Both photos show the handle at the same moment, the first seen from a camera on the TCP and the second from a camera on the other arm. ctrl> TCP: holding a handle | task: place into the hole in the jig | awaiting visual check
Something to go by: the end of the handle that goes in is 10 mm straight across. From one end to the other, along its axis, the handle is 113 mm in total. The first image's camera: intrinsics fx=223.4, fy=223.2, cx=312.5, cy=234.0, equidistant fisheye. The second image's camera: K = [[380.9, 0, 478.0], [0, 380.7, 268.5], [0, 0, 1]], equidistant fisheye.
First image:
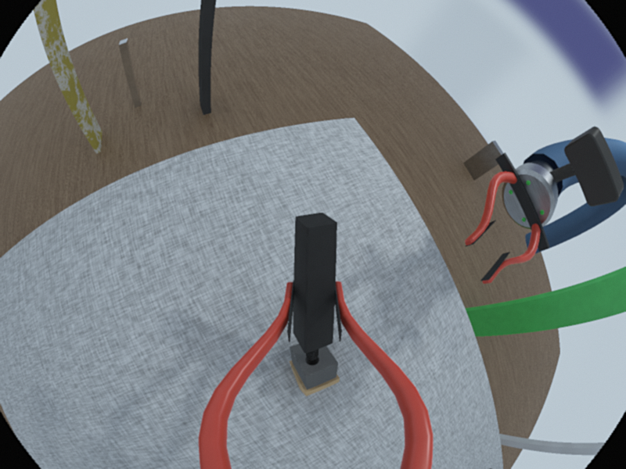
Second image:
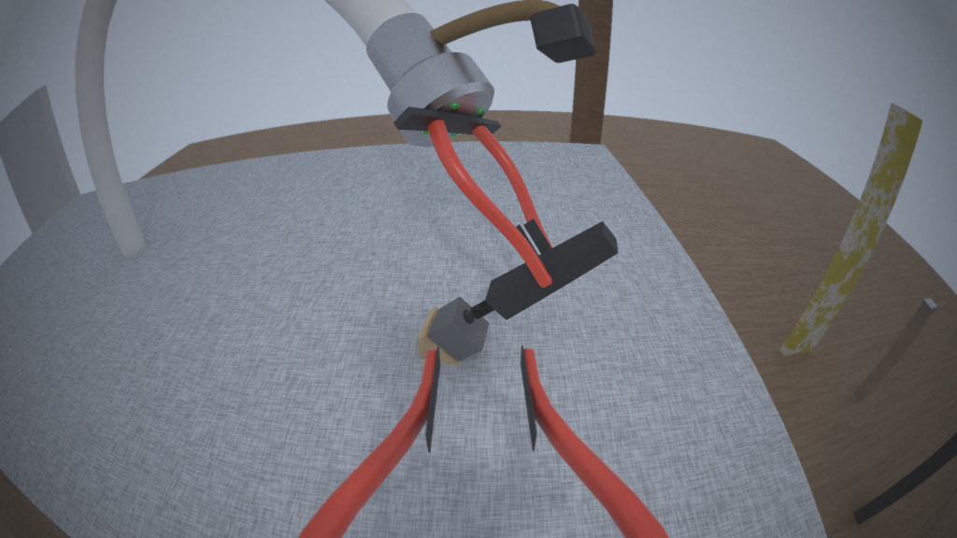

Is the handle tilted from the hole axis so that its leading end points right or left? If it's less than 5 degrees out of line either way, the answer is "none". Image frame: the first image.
none
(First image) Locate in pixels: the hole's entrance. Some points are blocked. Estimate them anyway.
(312, 359)
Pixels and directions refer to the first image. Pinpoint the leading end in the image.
(312, 355)
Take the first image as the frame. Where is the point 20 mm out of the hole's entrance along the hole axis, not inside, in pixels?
(311, 345)
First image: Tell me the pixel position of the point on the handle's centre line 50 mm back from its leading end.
(313, 312)
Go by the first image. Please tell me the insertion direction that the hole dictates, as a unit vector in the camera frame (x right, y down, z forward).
[0.02, 0.90, 0.43]
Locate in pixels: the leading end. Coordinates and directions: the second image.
(475, 313)
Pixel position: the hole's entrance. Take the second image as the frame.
(468, 316)
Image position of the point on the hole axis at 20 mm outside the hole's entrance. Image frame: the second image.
(488, 305)
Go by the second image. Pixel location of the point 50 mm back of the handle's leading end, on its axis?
(528, 283)
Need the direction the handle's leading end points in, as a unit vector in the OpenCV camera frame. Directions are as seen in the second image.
[-0.70, 0.45, 0.56]
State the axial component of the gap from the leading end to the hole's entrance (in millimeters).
7.1 mm
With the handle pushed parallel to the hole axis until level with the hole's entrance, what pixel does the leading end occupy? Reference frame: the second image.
(468, 316)
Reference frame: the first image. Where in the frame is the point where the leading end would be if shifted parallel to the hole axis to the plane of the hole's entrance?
(312, 359)
